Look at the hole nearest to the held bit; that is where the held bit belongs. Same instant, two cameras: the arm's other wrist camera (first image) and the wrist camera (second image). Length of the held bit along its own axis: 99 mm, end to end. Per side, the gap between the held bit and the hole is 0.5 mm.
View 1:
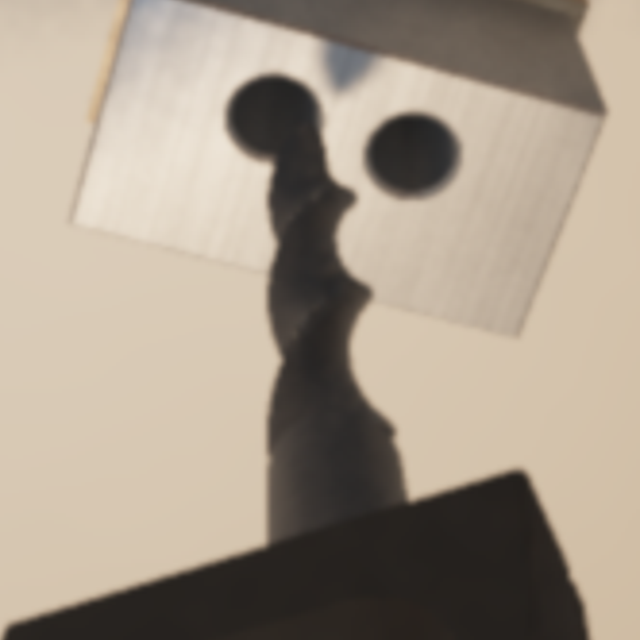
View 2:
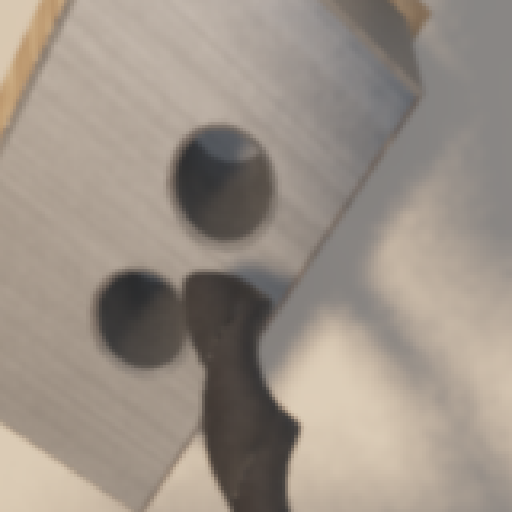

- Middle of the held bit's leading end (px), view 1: (309, 162)
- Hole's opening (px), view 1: (274, 118)
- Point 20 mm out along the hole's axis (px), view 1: (265, 214)
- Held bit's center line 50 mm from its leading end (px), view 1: (331, 428)
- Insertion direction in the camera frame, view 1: [-0.03, -0.34, 0.94]
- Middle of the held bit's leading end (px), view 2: (226, 294)
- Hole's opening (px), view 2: (223, 189)
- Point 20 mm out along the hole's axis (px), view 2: (216, 269)
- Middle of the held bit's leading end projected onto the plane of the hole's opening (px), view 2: (230, 240)
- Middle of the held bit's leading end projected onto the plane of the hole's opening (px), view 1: (311, 102)
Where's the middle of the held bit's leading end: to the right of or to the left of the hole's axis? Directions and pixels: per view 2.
Right
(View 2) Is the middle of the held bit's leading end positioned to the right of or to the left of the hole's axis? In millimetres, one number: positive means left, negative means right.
-1.0
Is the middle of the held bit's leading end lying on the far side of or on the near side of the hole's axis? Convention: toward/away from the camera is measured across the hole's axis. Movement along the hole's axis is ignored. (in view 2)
Far side
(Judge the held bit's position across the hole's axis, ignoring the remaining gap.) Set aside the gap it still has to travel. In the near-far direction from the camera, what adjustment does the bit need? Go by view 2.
Move it nearer the camera.
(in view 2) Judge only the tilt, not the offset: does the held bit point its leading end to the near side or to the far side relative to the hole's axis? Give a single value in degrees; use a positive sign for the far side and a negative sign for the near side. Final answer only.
-4.1
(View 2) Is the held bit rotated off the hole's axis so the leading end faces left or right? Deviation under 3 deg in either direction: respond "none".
Left
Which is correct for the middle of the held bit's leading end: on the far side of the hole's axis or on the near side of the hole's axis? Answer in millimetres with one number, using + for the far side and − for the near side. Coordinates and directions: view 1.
-2.1
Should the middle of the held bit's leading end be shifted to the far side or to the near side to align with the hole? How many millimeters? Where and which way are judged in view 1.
Far side, 2.1 mm
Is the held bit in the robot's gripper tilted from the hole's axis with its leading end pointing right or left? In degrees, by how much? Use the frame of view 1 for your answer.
Left, 2.0 deg
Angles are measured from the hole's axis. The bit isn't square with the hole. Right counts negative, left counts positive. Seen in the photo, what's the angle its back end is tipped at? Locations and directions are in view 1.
-2.0°
